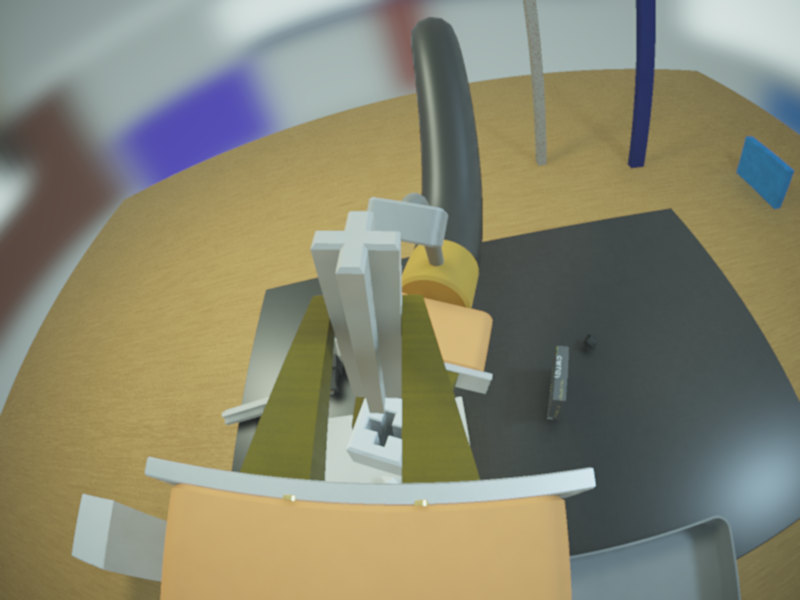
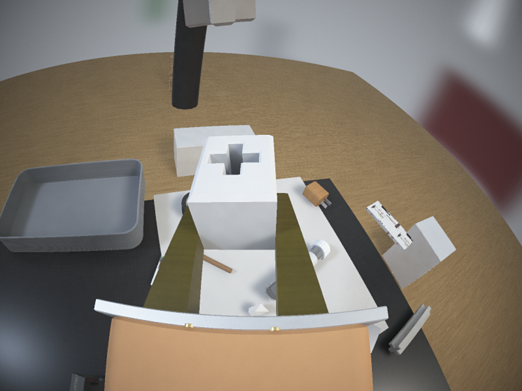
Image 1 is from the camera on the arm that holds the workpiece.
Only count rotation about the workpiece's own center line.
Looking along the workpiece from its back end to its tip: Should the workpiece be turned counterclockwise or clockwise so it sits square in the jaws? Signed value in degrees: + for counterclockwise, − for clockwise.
3
